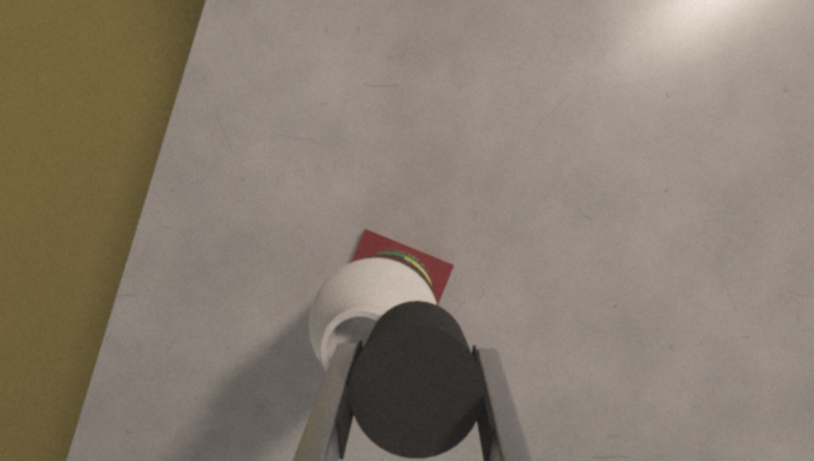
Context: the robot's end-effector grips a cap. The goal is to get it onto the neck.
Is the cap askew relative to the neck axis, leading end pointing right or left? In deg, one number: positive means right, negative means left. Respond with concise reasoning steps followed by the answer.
Leading end at (417, 349)
20 mm back along its center line: (416, 374)
If it were straight, that would be at (416, 374)
The difference has a component of 0.0 px left
At about 3.6 px/mm, that's 0.0 / 3.6 = 0.0 mm
Its back end leans asin(0.0 / 20) = 0° that way
Answer: 0
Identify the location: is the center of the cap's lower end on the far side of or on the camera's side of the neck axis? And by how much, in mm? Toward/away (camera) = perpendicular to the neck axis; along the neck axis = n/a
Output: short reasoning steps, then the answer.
Leading end at (417, 349), neck at (360, 350)
Gap along the axis ≈ 1.1 mm
Pushed straight on, it lands at (417, 348)
Its miss has a component of 18.2 px towards the camera
Scale that way ≈ 2.89 px/mm
Offset = 18.2 / 2.89 = 6.3 mm
Answer: 6.3 mm to the camera's side
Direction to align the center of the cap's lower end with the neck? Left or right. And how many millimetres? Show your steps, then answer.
Leading end at (417, 349), neck at (360, 350)
Gap along the axis ≈ 1.1 mm
Pushed straight on, it lands at (417, 348)
Its miss has a component of 54.0 px right
Scale that way ≈ 2.9 px/mm
Offset = 54.0 / 2.9 = 18.6 mm
Answer: 18.6 mm left
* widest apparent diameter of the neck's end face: 80 px
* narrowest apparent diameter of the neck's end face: 78 px
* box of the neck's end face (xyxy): [320, 310, 399, 390]
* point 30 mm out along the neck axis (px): (337, 392)
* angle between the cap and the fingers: 20 degrees
